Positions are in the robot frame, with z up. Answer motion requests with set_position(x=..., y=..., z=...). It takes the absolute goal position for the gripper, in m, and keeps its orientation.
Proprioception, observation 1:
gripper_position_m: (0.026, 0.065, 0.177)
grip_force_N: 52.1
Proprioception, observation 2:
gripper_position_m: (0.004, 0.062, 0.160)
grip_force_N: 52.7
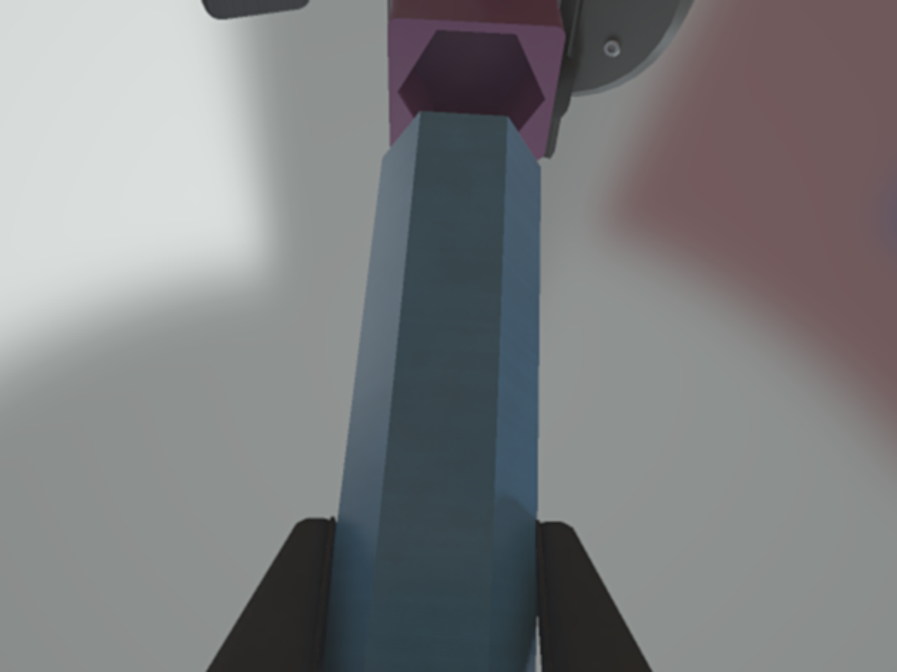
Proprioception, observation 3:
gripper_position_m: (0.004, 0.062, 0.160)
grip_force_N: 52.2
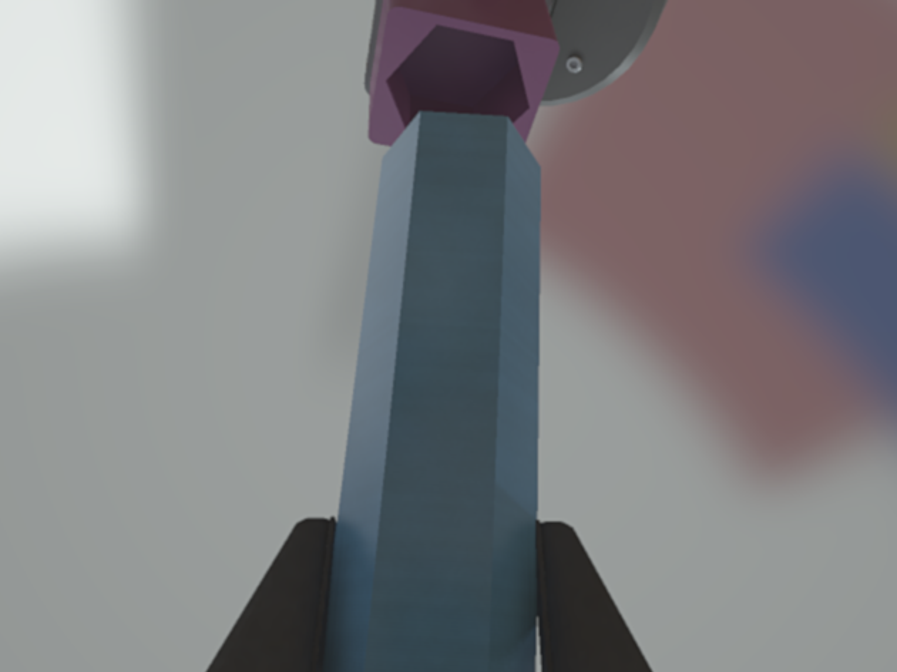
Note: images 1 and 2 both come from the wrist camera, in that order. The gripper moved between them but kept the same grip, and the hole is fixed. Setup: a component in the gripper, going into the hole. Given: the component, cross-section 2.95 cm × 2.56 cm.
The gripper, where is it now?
(0.004, 0.062, 0.160)
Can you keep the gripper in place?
set_position(x=0.004, y=0.062, z=0.160)
